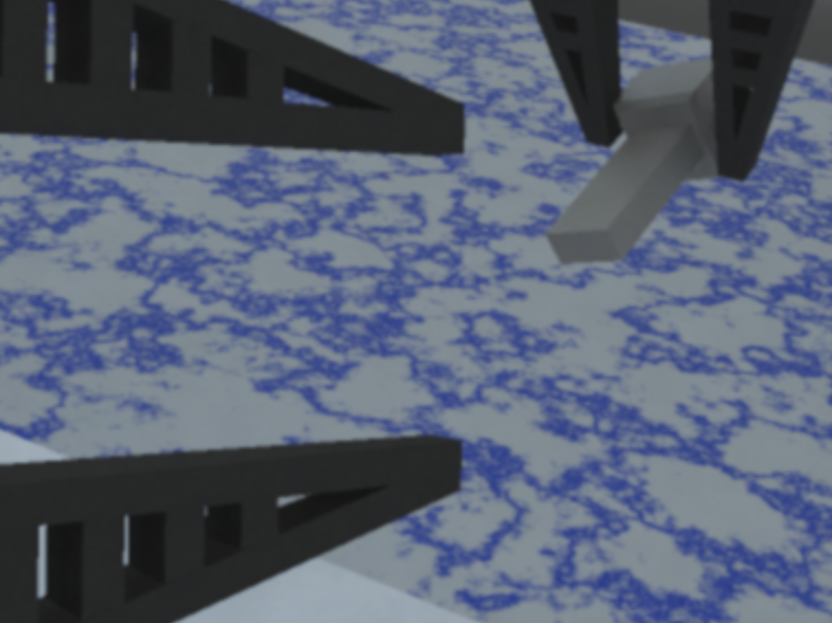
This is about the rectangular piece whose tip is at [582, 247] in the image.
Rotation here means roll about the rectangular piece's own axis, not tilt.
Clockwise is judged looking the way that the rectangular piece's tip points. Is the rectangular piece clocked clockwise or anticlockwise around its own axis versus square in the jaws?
clockwise
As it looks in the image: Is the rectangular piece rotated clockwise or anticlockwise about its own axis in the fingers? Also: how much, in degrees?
anticlockwise, 22 degrees
